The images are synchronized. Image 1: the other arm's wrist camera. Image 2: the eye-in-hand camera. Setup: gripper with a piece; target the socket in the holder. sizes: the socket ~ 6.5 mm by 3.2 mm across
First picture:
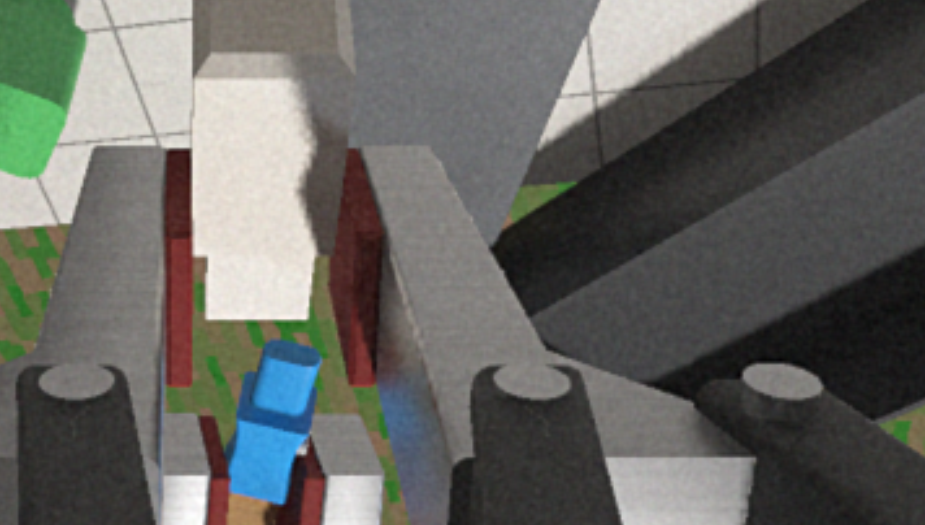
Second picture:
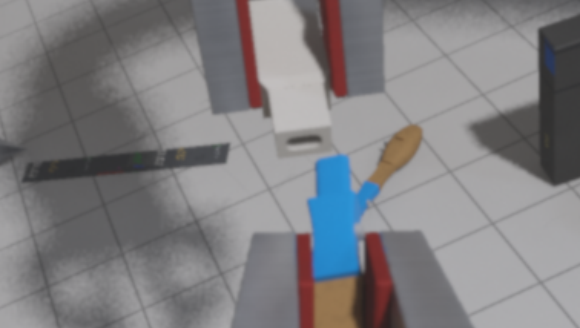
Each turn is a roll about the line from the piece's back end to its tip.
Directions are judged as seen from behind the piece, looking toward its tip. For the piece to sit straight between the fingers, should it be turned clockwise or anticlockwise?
Clockwise
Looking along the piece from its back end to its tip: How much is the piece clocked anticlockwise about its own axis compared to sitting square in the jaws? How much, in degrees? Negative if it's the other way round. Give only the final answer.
15.1
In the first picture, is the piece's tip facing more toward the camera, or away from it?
Toward
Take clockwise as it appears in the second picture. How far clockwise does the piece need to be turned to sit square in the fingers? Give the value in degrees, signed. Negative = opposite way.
15.1
